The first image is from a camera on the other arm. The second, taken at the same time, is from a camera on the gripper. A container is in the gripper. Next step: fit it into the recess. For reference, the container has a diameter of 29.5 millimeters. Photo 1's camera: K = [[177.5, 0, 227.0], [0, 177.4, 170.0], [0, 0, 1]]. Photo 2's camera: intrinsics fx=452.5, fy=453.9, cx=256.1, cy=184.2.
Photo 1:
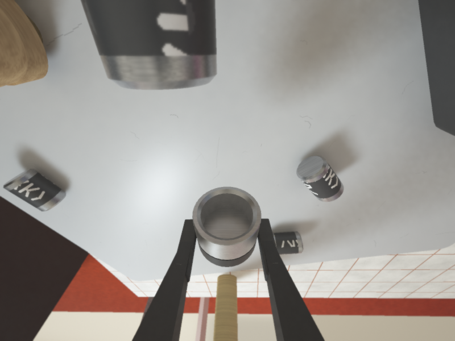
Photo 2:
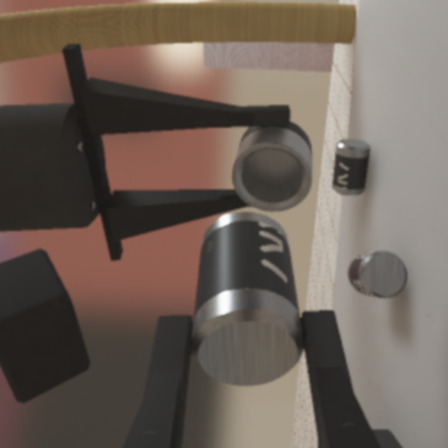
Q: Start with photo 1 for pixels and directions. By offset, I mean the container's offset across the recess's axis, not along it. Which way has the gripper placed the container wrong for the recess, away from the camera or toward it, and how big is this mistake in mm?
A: Toward the camera, 1.5 mm.
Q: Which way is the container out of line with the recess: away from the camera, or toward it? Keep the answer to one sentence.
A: It is out of line toward the camera.
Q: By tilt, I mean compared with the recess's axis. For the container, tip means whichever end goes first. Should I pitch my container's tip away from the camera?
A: Yes.
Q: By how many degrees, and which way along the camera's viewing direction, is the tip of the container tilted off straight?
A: 8° toward the camera
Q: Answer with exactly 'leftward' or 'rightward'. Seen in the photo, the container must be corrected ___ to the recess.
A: rightward
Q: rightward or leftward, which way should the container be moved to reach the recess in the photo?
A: rightward
